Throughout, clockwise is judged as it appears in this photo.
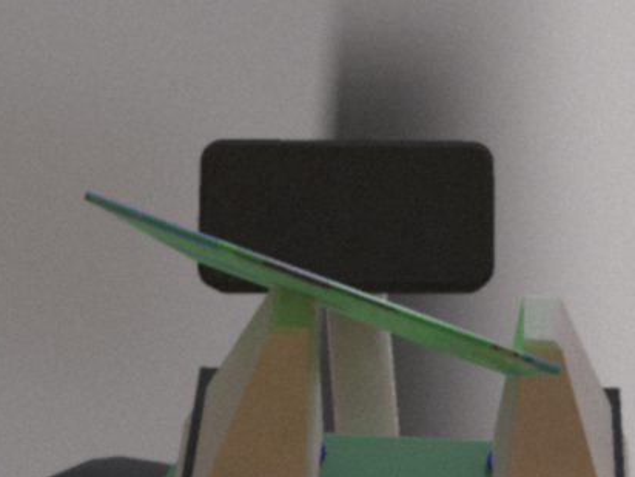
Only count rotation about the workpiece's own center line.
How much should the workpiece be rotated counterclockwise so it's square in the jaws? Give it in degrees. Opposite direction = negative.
+17
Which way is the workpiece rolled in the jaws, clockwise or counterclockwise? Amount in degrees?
Clockwise, 17°
